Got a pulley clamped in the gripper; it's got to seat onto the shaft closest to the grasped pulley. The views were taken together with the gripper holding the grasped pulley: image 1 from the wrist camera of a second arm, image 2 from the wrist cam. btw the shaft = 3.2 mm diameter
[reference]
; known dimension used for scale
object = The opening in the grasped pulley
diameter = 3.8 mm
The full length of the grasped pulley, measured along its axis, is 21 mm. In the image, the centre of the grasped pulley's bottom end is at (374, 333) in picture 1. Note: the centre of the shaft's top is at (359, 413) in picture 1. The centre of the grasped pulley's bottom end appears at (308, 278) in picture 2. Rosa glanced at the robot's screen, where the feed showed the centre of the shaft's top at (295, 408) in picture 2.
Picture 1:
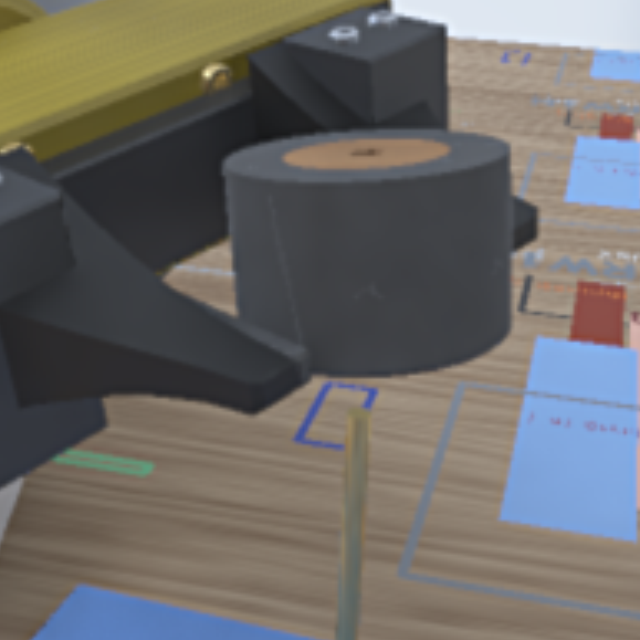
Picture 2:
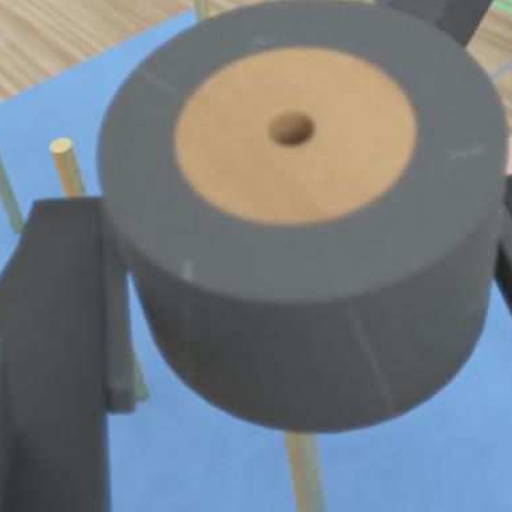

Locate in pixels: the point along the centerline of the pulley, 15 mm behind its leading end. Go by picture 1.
(368, 208)
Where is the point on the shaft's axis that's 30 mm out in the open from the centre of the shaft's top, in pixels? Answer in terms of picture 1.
(372, 185)
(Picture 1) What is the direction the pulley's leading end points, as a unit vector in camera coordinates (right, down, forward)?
[0.06, 0.94, 0.33]
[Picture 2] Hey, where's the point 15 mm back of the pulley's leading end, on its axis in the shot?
(297, 179)
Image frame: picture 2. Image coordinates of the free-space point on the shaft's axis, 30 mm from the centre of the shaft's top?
(261, 192)
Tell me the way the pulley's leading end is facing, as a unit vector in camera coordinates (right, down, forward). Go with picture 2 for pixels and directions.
[0.22, 0.67, 0.71]
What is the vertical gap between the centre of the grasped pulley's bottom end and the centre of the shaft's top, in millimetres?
14
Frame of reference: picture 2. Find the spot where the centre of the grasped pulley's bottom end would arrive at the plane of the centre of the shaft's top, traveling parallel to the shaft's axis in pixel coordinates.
(319, 366)
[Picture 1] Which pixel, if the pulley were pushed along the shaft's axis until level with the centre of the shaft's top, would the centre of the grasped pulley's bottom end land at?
(368, 434)
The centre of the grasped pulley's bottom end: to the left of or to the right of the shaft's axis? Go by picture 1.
right
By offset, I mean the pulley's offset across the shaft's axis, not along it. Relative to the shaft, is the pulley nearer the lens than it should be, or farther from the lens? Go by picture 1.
Nearer
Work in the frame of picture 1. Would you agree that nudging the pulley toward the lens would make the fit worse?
Yes
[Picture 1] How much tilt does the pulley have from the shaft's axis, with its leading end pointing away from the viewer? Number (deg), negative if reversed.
-6
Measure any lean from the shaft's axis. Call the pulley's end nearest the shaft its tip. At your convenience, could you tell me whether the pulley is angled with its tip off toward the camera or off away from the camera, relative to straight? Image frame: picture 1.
Toward
